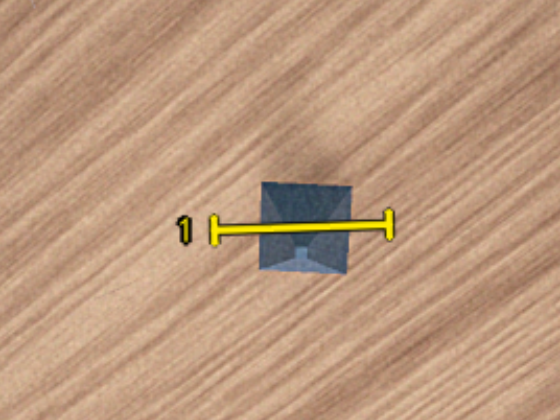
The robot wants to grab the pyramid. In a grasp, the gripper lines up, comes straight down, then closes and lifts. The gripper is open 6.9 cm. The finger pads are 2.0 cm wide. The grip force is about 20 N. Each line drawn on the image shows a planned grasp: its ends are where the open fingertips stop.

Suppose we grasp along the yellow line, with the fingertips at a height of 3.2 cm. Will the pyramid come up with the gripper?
Yes
